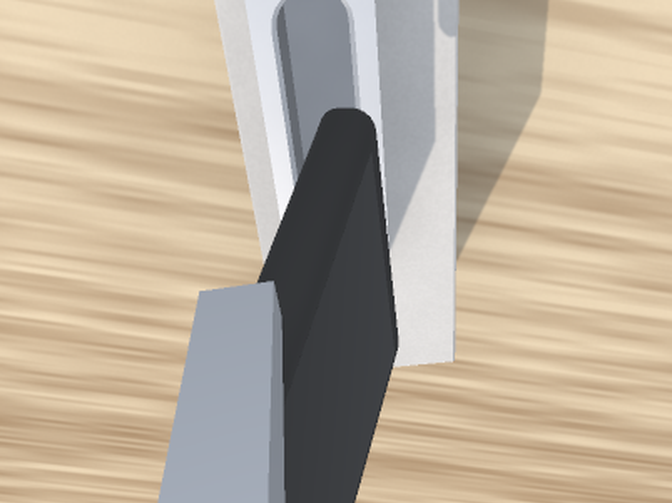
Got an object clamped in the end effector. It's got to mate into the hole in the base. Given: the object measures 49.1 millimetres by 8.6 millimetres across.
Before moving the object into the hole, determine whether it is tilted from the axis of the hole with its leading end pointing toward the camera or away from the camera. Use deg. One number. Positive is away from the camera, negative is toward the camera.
-5

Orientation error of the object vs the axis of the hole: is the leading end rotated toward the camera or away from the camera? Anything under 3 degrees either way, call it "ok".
Toward

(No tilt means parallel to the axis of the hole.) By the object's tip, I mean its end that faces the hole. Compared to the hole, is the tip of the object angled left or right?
Right.

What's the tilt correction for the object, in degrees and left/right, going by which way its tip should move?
15° left

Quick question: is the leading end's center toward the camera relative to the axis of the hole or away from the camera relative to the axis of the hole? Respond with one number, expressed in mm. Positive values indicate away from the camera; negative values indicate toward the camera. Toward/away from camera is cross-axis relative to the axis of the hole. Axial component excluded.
7.6

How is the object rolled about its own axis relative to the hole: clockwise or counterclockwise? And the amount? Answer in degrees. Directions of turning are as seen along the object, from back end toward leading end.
Counterclockwise, 2 degrees

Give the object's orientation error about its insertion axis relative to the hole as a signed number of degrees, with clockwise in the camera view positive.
-2°

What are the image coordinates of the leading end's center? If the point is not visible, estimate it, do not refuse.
[365, 241]

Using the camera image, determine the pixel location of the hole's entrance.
[327, 159]

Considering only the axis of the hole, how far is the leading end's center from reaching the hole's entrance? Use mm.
12.7 mm

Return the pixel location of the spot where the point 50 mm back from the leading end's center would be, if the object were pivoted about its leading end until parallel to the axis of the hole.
[379, 461]

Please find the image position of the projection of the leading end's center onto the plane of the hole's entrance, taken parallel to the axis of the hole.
[362, 198]
